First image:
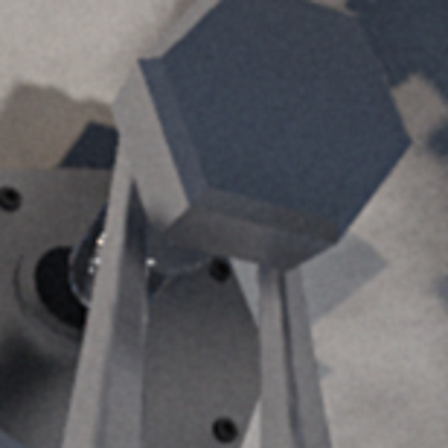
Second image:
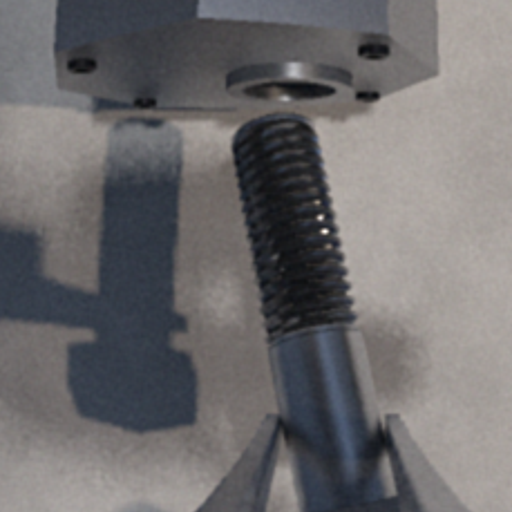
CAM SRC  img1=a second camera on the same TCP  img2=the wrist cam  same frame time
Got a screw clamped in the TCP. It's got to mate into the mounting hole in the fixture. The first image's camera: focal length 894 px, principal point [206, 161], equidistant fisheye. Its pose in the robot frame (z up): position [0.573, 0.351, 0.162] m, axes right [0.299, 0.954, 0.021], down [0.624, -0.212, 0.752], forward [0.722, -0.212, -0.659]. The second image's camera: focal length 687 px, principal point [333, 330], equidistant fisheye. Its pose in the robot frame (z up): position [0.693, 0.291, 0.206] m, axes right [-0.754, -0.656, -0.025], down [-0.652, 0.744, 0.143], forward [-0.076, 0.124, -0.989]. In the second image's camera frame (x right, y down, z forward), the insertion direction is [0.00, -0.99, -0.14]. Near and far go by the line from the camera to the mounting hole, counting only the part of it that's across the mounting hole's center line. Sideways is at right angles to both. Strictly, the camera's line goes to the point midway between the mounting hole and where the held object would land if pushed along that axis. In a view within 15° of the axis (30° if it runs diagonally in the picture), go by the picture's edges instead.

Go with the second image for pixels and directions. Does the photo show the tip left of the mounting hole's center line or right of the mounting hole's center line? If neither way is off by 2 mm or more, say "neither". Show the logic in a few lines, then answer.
Tip at [273, 134], mounting hole at [289, 91]
Gap along the axis ≈ 10.1 mm
Pushed straight in, it lands at [273, 91]
Its miss has a component of 16.2 px left
Scale that way ≈ 4.45 px/mm
Offset = 16.2 / 4.45 = 3.6 mm
Answer: left

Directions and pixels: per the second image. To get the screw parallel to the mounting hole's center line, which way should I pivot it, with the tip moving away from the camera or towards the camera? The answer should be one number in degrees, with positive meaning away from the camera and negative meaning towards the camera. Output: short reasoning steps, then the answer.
If it were straight, the screw would be seen about 82° from end-on
It's seen about 60° from end-on
Its rear end leans 82 - 60 = 22° towards the camera, so its tip points away from the camera
Answer: -22

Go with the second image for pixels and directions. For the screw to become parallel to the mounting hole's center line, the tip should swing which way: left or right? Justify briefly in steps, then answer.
Tip at [273, 134]
50 mm back along its center line: [316, 350]
If it were straight, that would be at [274, 355]
The difference has a component of 40.2 px right
At about 4.67 px/mm, that's 40.2 / 4.67 = 8.6 mm
Its rear end leans asin(8.6 / 50) = 10° that way, so its tip points left
Answer: right
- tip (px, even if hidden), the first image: [112, 272]
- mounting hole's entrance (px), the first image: [78, 286]
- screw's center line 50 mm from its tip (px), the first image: [175, 209]
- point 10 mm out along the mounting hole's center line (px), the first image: [97, 264]
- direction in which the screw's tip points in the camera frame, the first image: [-0.31, 0.32, 0.90]
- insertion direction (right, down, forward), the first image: [-0.52, 0.57, 0.63]
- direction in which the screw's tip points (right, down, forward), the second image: [-0.20, -0.95, 0.23]
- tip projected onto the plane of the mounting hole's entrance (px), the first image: [92, 294]
